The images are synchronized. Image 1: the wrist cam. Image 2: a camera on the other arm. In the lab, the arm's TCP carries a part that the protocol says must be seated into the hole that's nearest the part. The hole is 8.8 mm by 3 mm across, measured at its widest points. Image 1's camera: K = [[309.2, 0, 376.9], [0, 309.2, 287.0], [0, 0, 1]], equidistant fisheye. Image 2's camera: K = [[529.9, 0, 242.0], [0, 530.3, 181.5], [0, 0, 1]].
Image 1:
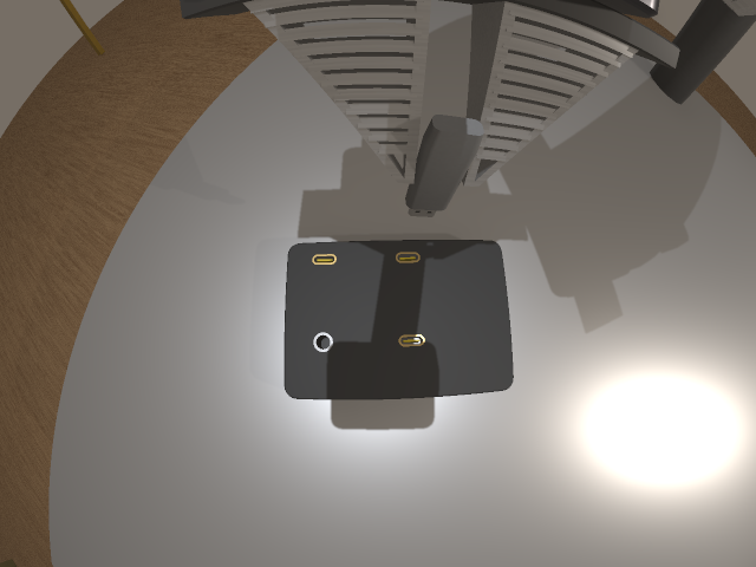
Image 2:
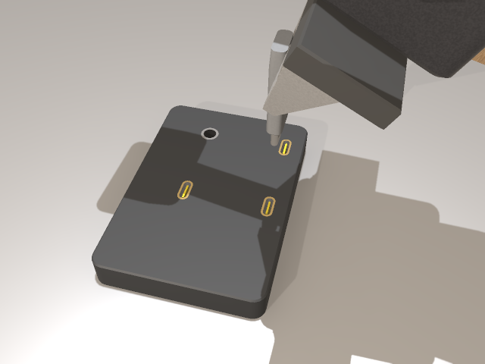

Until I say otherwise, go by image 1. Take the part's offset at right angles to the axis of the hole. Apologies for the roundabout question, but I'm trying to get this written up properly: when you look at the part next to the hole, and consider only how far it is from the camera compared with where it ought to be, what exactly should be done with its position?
Move it closer to the camera
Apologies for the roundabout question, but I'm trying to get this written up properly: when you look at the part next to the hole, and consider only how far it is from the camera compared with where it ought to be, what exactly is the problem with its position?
It's too far from the camera
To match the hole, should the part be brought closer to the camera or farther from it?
Closer
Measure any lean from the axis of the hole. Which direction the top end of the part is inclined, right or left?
It is inclined to the right.
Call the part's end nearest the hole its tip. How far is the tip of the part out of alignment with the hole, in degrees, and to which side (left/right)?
4 degrees, left
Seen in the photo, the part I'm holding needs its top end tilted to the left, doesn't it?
Yes
